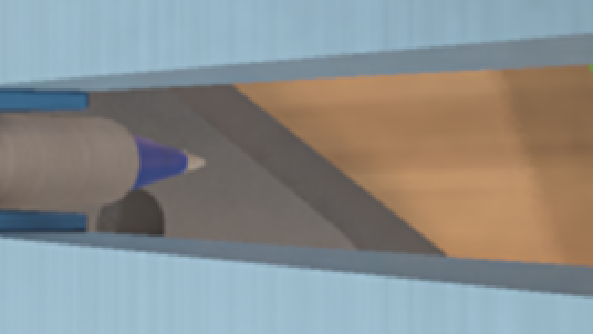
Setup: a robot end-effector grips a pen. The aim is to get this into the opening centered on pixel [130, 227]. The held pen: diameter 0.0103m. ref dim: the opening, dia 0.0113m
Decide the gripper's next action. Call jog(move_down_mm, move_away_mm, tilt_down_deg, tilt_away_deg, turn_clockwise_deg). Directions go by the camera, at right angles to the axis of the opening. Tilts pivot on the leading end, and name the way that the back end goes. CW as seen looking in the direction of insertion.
jog(10.4, 14.7, -6, 4, 0)
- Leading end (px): [201, 162]
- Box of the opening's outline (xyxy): [96, 187, 165, 268]
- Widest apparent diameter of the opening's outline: 81 px
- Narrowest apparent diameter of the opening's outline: 68 px
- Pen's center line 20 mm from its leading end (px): [118, 161]
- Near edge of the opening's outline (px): [164, 234]
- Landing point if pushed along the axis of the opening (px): [236, 170]
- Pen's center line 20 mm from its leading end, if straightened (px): [110, 142]
